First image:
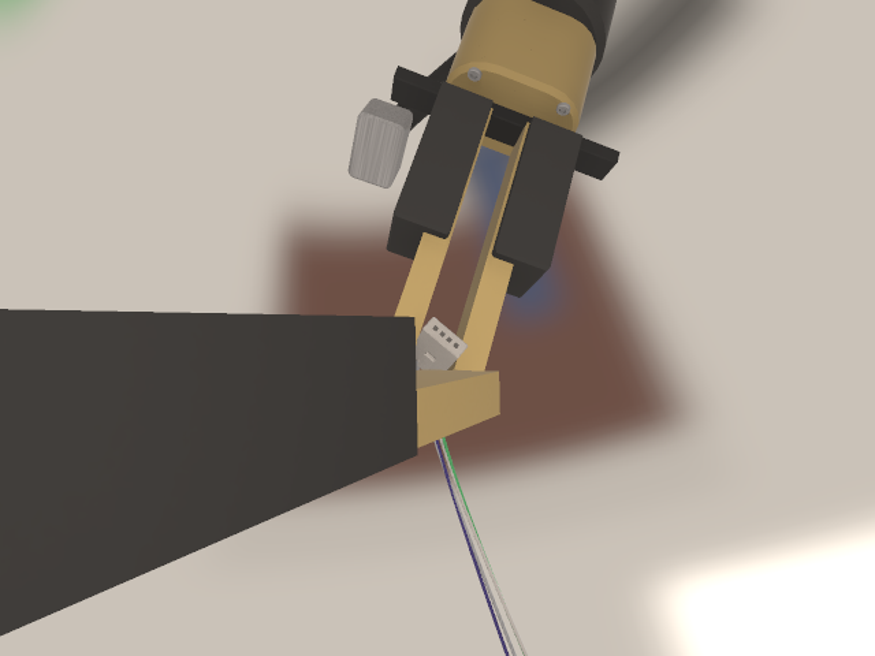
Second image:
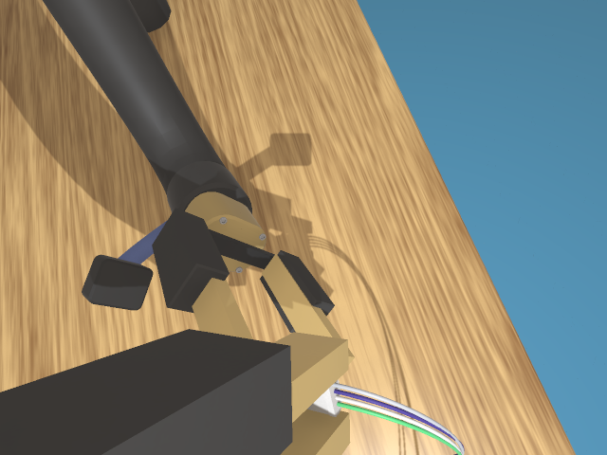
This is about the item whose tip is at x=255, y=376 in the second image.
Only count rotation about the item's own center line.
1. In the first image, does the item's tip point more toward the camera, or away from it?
Toward
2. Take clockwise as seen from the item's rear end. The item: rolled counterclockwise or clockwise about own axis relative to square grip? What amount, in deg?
22° counterclockwise
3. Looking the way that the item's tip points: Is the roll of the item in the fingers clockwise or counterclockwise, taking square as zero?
Counterclockwise
